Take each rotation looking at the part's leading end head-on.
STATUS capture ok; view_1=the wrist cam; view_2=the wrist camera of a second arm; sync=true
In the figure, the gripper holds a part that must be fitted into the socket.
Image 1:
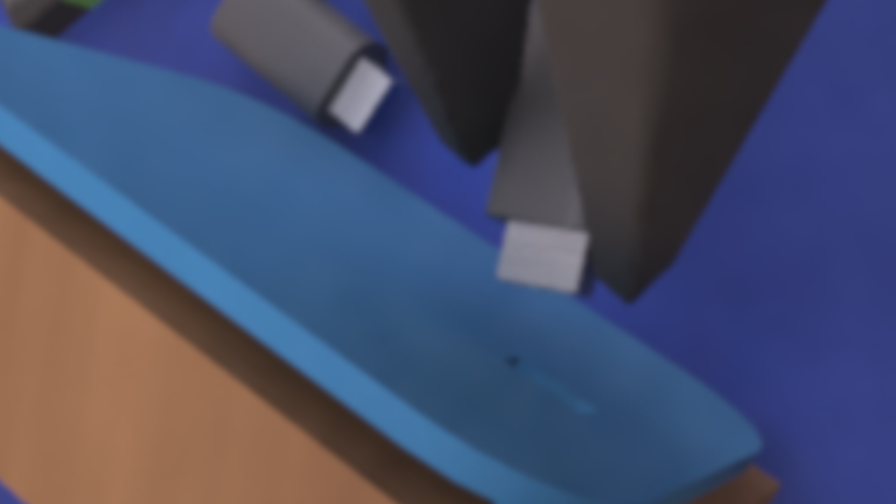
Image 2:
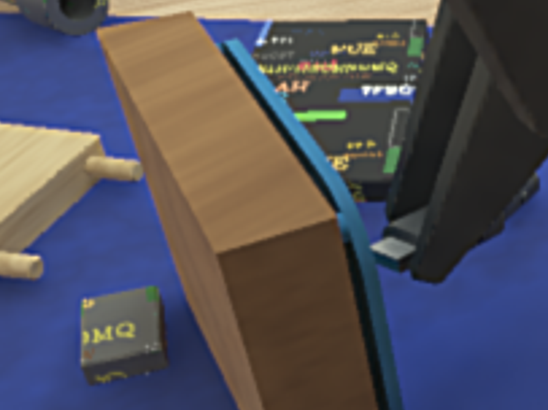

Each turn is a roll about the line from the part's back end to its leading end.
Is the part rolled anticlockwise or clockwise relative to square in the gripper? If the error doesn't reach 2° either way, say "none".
Anticlockwise
